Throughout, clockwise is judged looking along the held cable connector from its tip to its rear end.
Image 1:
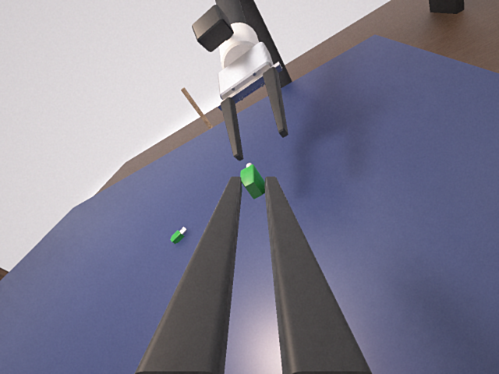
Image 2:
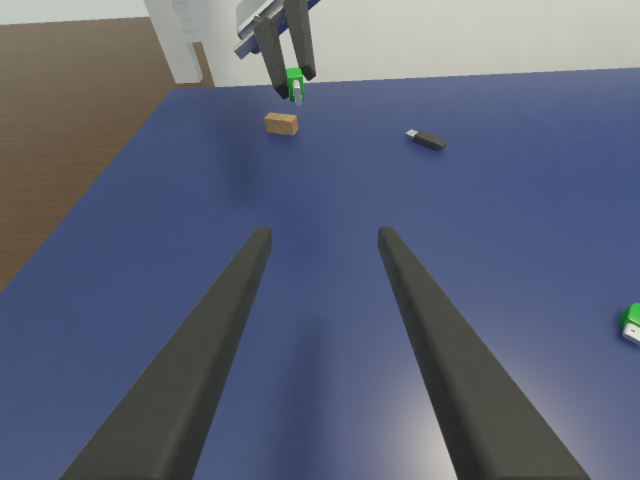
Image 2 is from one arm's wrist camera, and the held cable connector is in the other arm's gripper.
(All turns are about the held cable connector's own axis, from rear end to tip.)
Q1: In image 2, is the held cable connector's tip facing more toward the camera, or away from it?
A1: Toward

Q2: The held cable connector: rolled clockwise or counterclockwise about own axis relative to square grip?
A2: Clockwise
